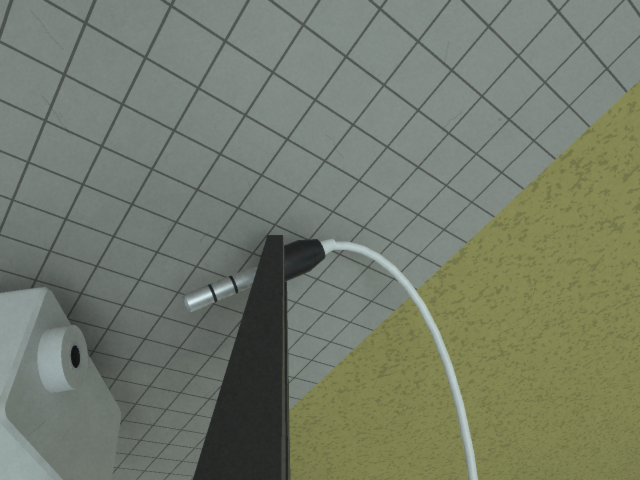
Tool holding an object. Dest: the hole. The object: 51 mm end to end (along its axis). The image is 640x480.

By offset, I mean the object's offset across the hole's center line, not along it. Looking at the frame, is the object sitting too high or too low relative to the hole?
Too high

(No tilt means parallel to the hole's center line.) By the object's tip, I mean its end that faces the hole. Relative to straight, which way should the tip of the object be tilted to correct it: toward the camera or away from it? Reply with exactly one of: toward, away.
away

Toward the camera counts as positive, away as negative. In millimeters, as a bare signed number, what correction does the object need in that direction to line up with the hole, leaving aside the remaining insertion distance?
3.8

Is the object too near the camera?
No

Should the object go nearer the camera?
Yes

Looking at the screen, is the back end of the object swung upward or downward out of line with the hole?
upward
